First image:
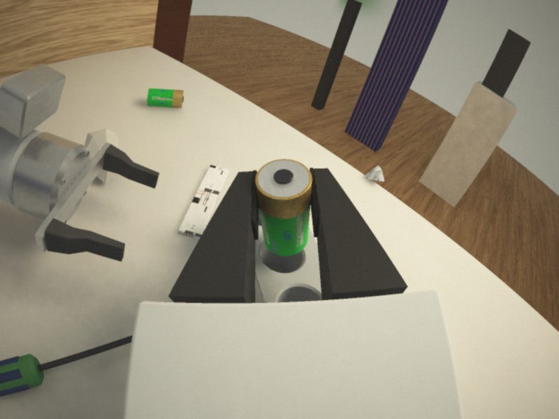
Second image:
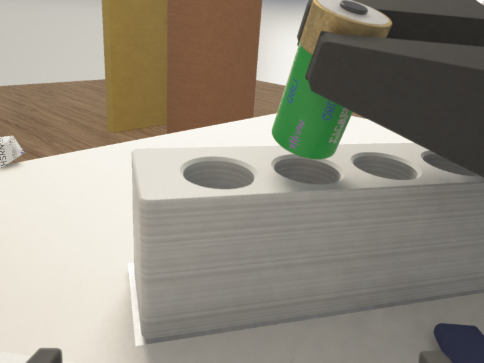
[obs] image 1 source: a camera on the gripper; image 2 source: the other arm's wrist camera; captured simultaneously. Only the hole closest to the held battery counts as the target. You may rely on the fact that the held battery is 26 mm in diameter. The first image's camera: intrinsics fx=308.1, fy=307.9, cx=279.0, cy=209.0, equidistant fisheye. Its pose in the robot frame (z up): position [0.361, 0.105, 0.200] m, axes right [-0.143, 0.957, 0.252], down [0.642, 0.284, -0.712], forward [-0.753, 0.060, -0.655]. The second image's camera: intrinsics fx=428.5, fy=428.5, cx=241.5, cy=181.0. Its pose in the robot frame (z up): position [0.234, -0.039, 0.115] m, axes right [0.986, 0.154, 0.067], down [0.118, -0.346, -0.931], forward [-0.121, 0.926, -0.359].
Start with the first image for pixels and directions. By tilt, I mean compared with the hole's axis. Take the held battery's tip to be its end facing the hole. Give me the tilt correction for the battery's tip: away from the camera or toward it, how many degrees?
Toward the camera, 11.0°
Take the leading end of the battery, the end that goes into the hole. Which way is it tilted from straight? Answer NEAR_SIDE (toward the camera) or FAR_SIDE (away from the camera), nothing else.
FAR_SIDE
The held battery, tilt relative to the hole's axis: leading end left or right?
right
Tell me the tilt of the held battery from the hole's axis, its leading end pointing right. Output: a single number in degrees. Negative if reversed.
10.2
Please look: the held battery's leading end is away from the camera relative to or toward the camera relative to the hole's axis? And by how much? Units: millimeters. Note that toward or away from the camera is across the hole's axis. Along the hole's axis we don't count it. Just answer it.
away, 3.3 mm
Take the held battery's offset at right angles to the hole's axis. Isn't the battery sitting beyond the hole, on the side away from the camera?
Yes
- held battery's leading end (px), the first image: [286, 237]
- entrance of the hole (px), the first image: [282, 253]
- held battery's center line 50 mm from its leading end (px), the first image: [283, 177]
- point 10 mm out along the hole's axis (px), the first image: [285, 243]
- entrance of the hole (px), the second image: [307, 168]
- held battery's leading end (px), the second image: [303, 139]
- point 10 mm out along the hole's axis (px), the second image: [311, 144]
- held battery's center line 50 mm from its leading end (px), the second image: [353, 9]
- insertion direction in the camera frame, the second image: [-0.09, 0.90, 0.43]
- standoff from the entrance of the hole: 11.7 mm
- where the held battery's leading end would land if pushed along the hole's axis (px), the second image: [299, 167]
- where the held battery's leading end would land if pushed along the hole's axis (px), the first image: [282, 249]
